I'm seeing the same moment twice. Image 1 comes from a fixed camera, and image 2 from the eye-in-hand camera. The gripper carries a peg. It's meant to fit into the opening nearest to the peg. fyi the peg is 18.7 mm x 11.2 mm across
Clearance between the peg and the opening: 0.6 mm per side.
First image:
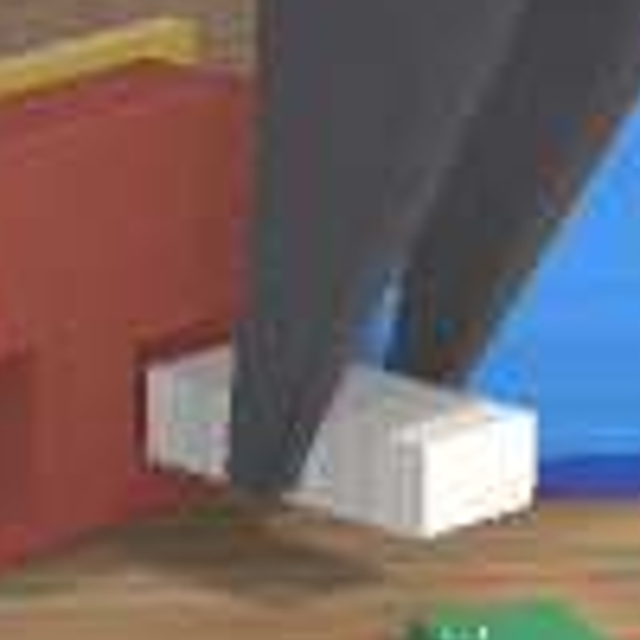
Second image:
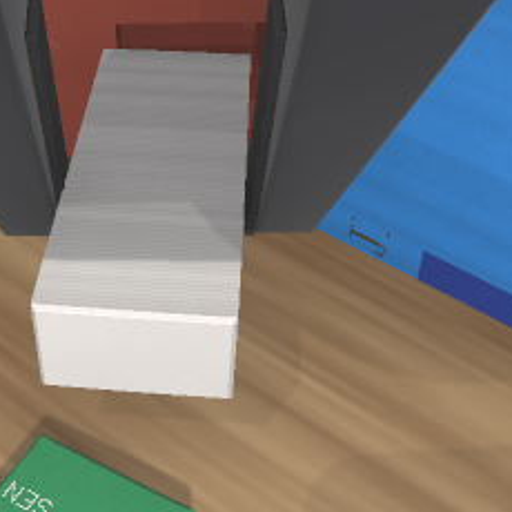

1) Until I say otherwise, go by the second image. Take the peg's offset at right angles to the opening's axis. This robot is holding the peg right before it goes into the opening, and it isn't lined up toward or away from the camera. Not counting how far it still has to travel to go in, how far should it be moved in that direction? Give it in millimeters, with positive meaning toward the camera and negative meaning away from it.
+1.2 mm
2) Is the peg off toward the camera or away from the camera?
away from the camera
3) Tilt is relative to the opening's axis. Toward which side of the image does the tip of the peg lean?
Right
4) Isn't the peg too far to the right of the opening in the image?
No
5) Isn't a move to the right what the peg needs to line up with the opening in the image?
Yes
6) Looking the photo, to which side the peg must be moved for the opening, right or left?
Right
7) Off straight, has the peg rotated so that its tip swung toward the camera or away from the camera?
Away from the camera
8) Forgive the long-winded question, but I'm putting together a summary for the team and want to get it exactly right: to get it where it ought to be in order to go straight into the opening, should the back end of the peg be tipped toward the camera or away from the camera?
Away
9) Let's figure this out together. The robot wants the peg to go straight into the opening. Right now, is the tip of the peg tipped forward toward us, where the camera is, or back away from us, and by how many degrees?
Back away from us, 2 degrees.
